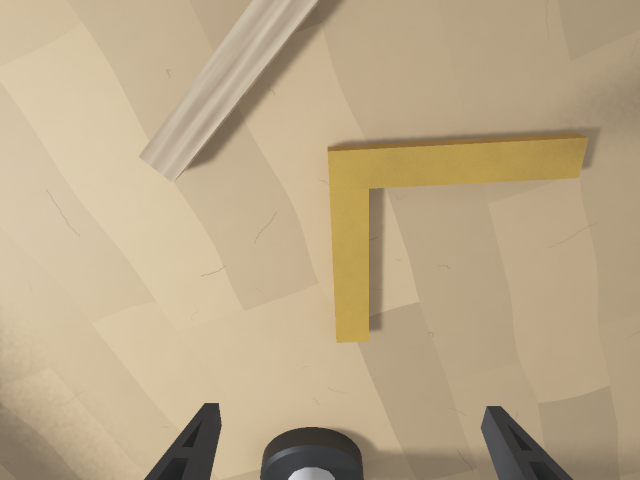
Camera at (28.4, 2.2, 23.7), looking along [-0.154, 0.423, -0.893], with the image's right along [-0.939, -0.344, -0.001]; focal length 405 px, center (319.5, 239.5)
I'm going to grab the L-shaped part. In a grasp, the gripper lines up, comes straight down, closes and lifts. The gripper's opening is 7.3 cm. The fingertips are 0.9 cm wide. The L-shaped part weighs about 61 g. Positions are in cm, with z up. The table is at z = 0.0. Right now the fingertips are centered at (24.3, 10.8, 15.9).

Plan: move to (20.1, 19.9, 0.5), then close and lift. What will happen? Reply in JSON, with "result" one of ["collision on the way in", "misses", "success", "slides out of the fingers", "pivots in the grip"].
{"result": "success"}

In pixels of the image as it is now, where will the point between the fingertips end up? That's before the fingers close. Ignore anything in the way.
(343, 334)

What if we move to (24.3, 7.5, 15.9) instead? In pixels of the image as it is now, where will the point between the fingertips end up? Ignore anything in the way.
(403, 327)

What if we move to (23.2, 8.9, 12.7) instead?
(395, 306)
